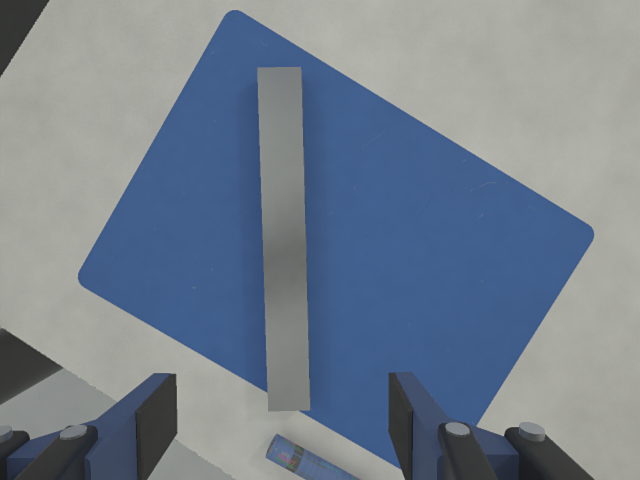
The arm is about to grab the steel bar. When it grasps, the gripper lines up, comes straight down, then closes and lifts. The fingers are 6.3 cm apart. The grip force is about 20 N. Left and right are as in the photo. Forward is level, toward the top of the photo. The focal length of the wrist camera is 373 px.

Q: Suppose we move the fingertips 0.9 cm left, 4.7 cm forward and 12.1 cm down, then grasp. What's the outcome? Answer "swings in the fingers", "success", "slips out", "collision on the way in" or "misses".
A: misses
